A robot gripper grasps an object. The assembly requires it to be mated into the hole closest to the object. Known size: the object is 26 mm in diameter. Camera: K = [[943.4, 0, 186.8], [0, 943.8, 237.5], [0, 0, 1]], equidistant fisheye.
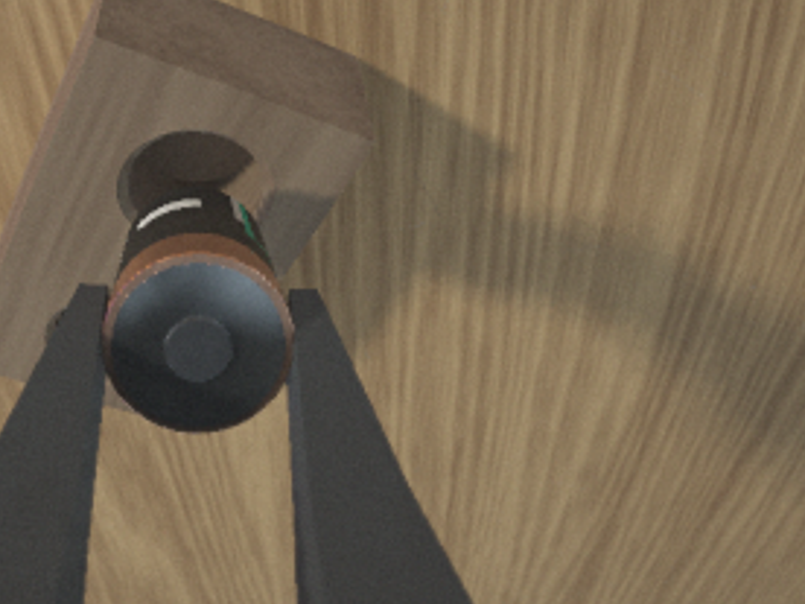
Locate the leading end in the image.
(194, 255)
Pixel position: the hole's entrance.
(195, 193)
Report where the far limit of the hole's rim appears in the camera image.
(193, 243)
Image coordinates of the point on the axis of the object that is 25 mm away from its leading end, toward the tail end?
(196, 294)
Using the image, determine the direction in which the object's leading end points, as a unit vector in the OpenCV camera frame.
[0.00, -0.23, 0.97]
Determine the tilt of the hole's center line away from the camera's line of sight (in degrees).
39.8
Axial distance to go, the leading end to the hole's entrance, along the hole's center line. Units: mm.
18 mm
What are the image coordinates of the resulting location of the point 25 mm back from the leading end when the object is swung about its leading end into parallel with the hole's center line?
(191, 359)
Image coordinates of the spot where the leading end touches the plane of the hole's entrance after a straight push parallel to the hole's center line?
(196, 192)
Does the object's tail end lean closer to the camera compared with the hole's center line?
yes
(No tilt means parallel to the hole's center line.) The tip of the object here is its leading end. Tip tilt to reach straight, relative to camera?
29.4° toward the camera.
